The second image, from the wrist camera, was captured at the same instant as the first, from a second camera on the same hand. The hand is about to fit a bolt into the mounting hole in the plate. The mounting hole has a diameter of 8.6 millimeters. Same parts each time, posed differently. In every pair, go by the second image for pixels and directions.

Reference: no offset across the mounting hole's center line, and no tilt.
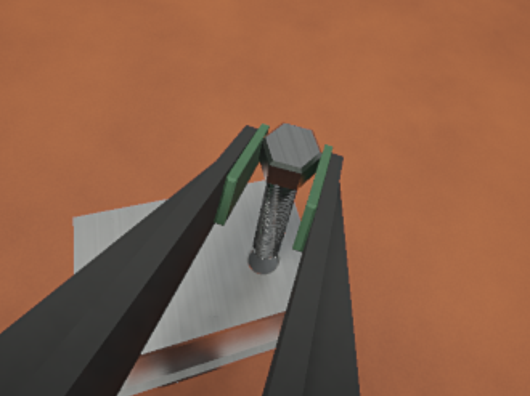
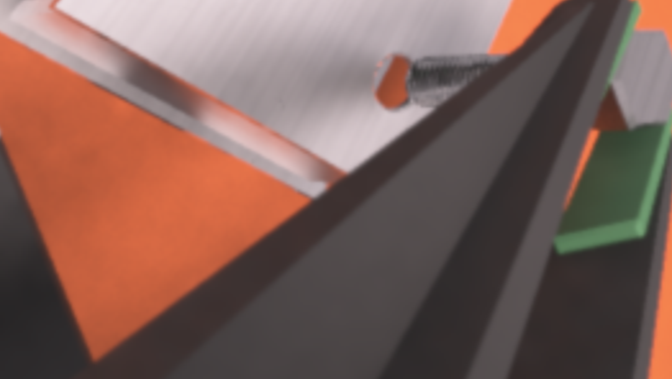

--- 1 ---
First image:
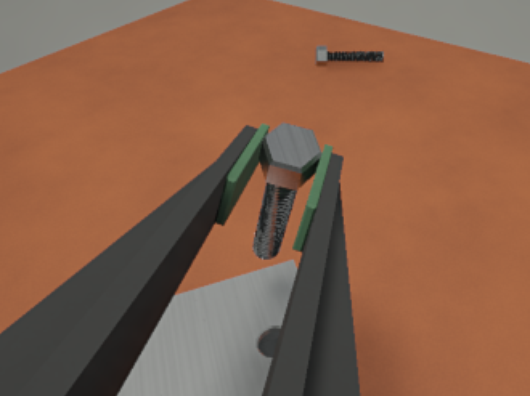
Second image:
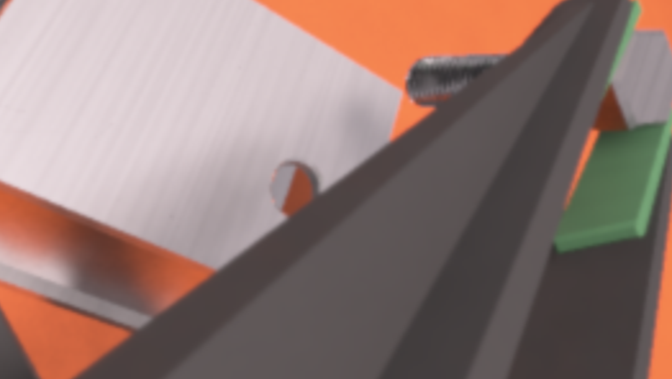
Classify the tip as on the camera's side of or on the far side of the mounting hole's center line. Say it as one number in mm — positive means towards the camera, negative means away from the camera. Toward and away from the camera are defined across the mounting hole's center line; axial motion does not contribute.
-9.5

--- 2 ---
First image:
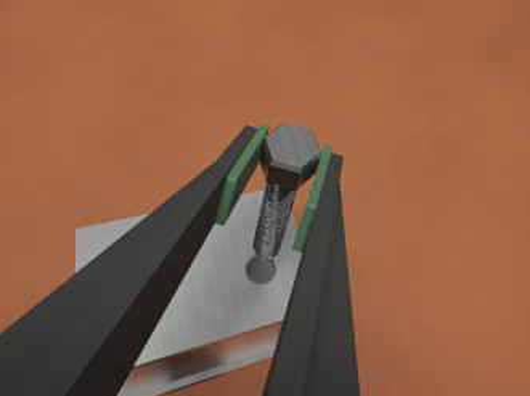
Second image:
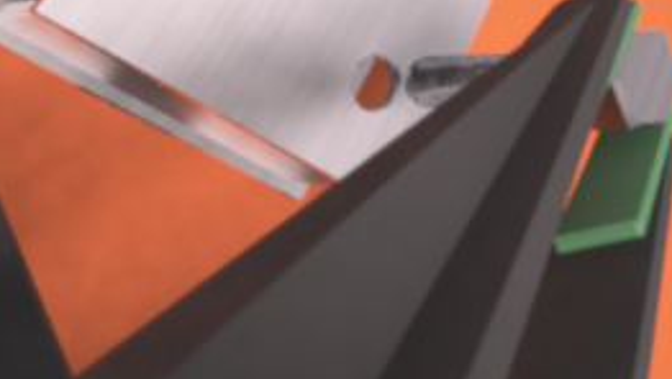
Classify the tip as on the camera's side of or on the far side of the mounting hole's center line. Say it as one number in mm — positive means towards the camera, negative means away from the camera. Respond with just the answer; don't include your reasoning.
-0.1

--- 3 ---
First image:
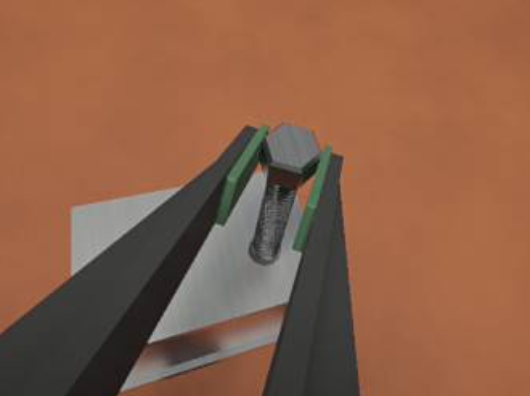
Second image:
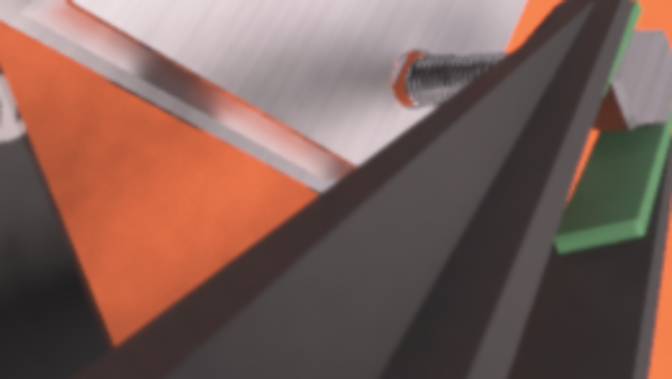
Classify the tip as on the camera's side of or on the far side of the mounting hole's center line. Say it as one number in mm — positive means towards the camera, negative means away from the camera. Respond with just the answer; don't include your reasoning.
0.1

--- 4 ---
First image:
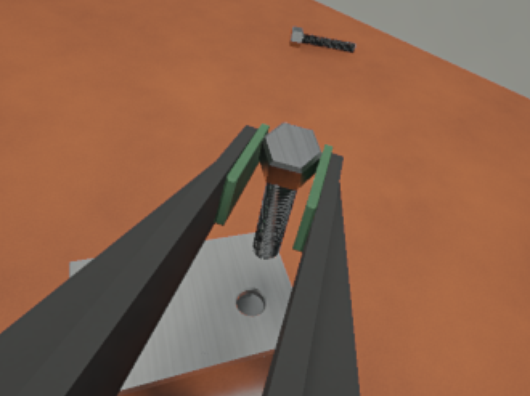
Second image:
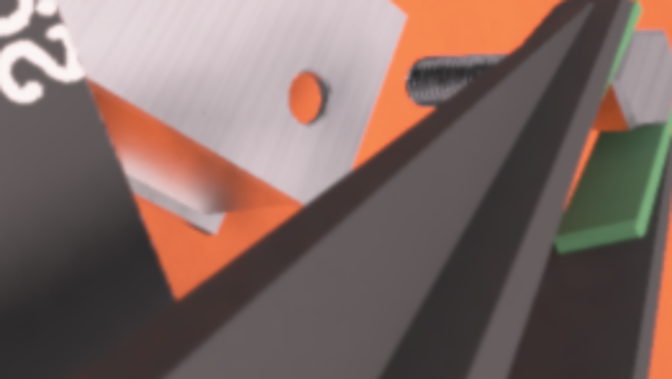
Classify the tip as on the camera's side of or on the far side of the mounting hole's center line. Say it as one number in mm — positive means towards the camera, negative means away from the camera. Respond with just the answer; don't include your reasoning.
1.1
